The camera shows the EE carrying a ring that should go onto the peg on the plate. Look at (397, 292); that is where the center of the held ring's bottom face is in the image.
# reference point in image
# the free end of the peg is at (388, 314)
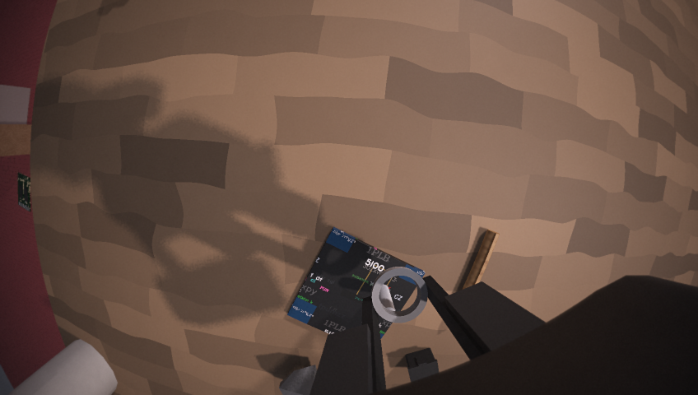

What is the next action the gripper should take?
Swing the ring's tail end 18° farther from the camera, pivoting on its leading end. Shift the ring 7 mm left and 13 mm farther from the camera. Then guide it straight on.
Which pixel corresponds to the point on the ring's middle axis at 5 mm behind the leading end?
(399, 294)
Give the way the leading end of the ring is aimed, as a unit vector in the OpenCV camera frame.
[0.06, 0.15, 0.99]
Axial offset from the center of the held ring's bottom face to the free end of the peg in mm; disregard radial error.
4 mm
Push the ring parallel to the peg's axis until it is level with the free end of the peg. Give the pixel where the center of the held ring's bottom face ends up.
(396, 288)
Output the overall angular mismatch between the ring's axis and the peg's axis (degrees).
18°
